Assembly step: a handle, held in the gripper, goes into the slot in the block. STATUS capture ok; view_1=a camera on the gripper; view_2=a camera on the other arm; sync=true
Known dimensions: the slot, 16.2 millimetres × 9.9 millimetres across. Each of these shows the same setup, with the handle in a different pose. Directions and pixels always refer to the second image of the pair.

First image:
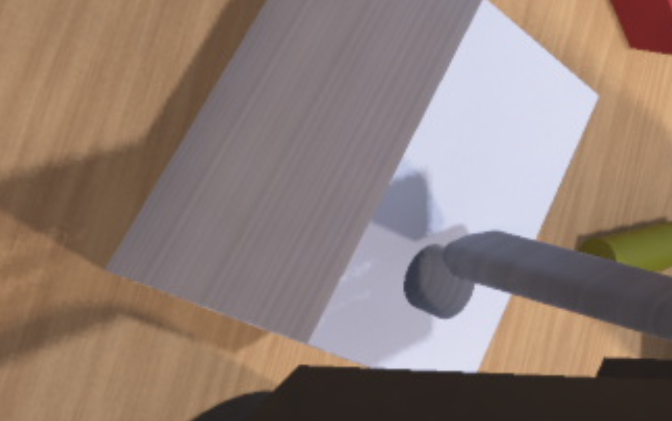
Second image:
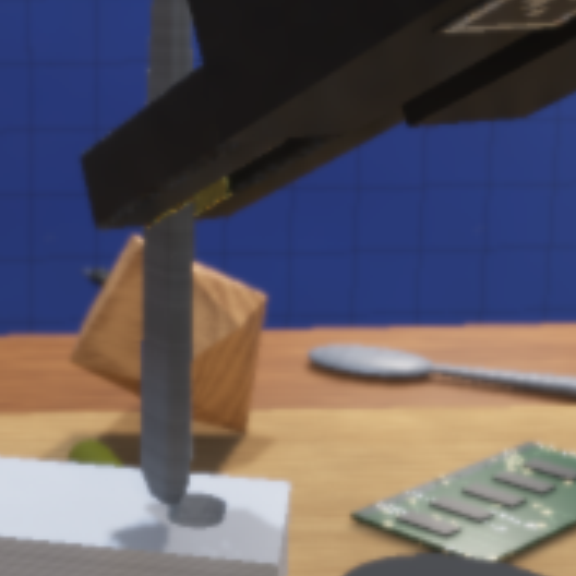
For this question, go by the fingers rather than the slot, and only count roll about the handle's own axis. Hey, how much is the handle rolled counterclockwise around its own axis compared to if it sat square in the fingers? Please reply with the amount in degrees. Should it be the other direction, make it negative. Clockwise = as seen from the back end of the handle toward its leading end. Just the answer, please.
0.0
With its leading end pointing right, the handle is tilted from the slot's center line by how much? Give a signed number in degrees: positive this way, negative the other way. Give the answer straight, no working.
0.0
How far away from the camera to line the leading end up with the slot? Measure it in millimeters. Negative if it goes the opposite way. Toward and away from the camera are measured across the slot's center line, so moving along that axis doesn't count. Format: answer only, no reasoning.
2
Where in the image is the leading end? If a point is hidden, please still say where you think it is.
(164, 498)
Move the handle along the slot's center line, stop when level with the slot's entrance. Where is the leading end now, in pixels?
(164, 512)

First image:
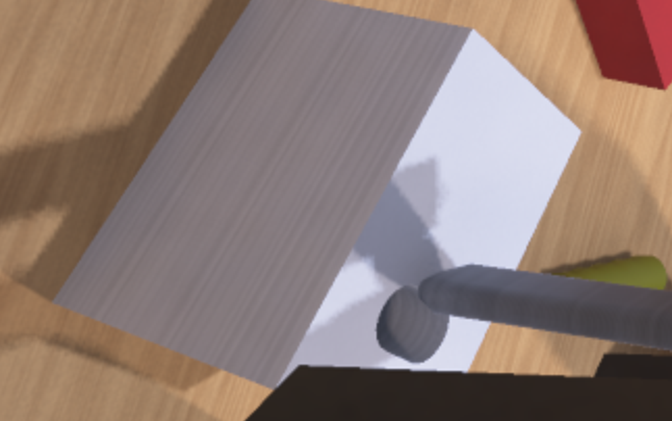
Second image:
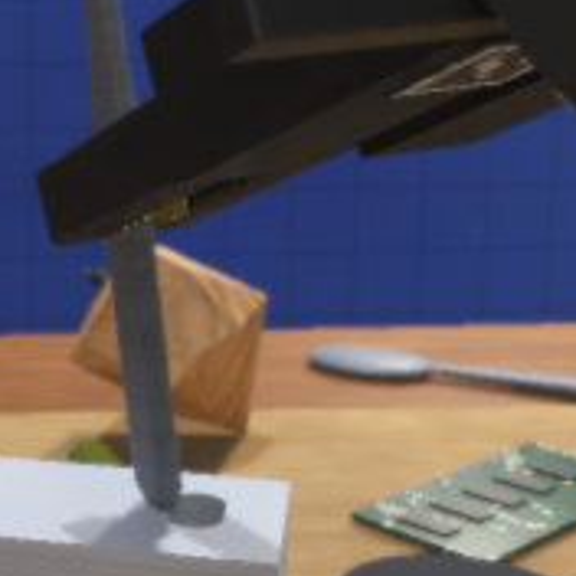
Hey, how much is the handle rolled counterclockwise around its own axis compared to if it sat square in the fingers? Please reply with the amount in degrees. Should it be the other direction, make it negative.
-3.4
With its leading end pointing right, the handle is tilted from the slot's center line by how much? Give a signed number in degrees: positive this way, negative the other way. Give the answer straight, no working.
7.0
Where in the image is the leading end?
(161, 505)
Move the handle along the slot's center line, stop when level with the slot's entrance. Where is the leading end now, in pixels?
(161, 508)
